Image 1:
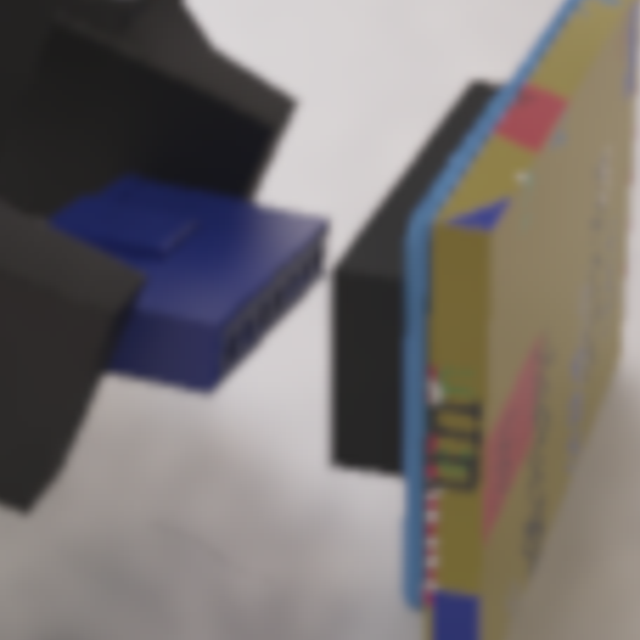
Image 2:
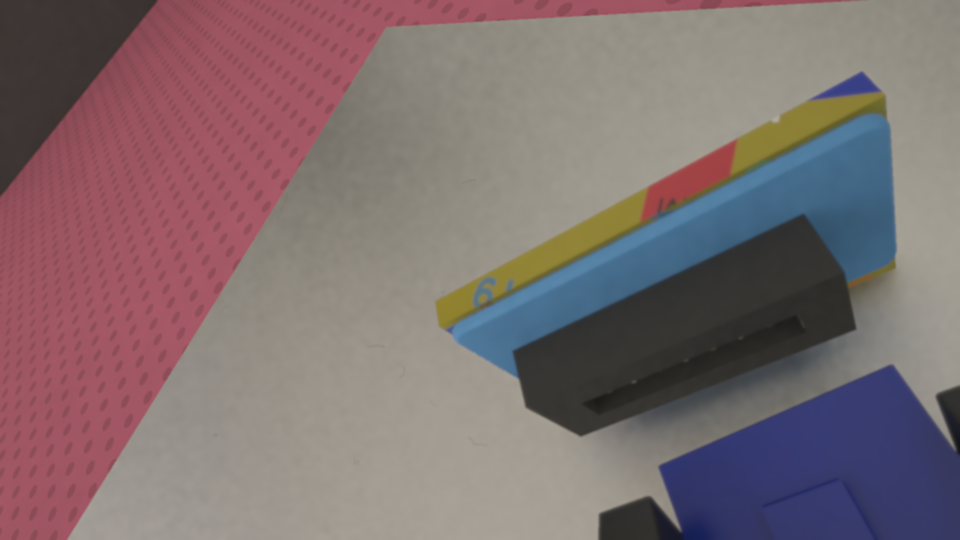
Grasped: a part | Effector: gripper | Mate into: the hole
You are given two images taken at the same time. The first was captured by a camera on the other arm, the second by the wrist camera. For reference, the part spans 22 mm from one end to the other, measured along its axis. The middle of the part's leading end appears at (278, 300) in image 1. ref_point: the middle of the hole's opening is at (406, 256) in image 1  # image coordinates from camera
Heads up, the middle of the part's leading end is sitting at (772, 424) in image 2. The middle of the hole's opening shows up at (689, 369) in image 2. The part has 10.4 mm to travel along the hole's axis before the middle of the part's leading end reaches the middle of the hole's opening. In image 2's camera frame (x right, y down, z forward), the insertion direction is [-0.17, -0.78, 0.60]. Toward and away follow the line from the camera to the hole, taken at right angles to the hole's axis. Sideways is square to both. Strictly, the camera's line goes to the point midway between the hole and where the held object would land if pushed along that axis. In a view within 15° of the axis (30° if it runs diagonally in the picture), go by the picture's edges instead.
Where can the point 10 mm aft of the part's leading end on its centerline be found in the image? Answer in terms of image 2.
(811, 498)
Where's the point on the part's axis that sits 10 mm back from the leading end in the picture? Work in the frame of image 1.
(176, 280)
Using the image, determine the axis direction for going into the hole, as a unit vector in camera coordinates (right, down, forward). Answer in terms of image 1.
[0.98, 0.12, -0.14]
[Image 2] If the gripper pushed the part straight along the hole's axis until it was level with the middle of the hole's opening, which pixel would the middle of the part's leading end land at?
(739, 357)
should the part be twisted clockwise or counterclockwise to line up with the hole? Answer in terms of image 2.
clockwise
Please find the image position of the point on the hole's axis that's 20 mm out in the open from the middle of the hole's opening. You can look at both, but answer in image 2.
(750, 510)
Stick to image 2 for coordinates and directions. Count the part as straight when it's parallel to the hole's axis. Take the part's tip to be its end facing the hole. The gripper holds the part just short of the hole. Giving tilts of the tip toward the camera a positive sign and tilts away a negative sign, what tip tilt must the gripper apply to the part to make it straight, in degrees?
+4°
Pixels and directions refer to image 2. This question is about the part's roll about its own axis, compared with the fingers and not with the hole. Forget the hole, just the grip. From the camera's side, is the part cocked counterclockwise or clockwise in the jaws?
counterclockwise
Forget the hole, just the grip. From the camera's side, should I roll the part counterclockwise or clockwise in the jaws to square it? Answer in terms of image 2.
clockwise
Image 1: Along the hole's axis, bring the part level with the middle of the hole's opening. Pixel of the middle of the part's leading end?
(384, 315)
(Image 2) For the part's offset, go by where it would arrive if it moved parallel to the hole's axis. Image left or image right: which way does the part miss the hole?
Image right
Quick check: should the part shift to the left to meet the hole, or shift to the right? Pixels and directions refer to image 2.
It should shift to the left.
